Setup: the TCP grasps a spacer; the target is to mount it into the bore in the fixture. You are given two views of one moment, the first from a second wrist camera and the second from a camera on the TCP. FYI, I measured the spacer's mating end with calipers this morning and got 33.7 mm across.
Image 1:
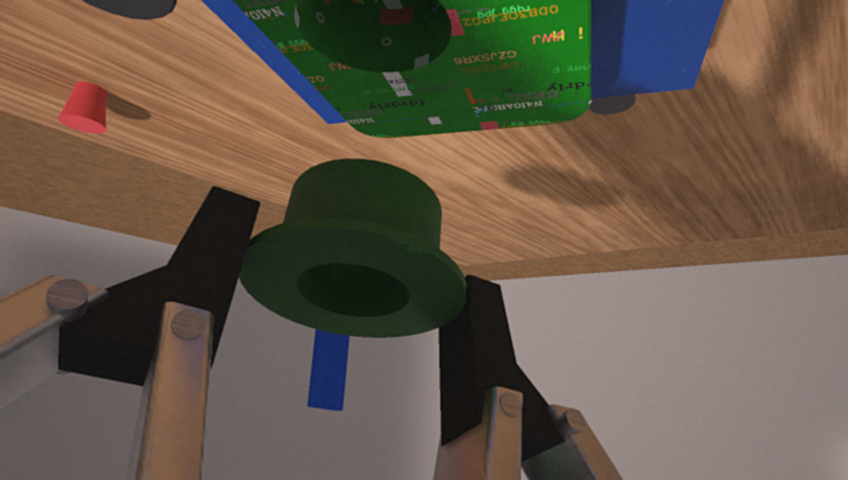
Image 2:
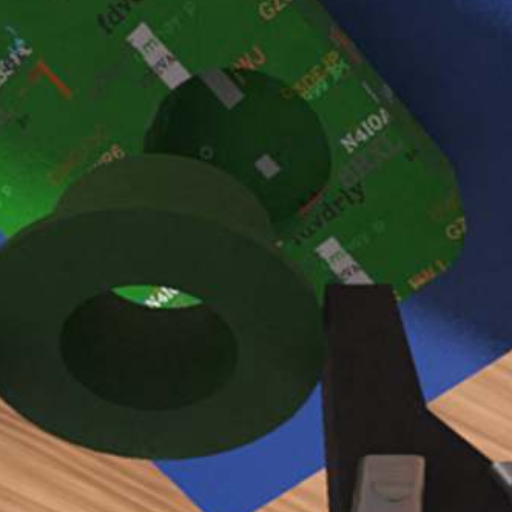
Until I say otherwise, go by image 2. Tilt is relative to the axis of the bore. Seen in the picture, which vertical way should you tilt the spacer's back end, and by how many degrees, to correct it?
Up, 17°
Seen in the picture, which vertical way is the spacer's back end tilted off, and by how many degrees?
Down, 17°
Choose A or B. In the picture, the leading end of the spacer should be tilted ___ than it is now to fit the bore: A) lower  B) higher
A
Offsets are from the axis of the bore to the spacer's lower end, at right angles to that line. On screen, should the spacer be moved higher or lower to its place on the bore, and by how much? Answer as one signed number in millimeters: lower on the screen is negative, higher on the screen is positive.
+0.6 mm
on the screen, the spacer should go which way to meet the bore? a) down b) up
b
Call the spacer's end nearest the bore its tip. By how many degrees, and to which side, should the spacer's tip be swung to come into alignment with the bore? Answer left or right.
9 degrees, right
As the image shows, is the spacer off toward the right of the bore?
No
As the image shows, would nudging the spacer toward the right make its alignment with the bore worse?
No
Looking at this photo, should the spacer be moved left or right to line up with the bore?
It should be moved right.
